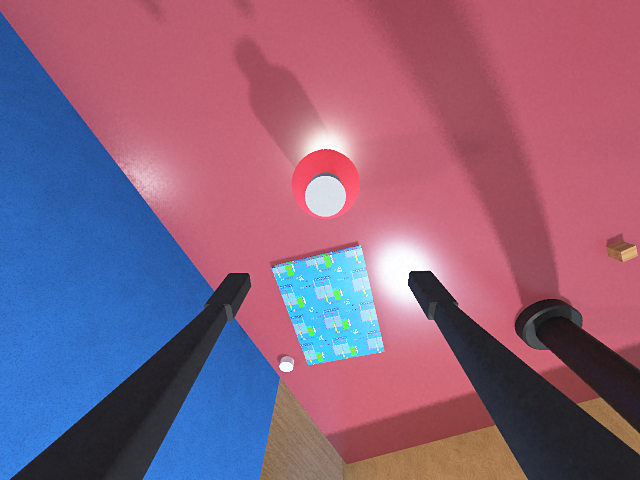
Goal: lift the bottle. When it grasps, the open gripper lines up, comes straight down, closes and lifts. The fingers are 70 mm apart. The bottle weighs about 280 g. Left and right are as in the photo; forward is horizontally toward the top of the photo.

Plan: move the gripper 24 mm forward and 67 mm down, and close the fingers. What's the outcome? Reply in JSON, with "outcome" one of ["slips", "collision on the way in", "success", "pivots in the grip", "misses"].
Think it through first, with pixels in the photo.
Open fingertips: [276, 197] and [380, 195]
Their height above the table: 174 mm
Way in: clear.
Between the pads: nothing. They close 4 mm short of it.
Answer: {"outcome": "misses"}
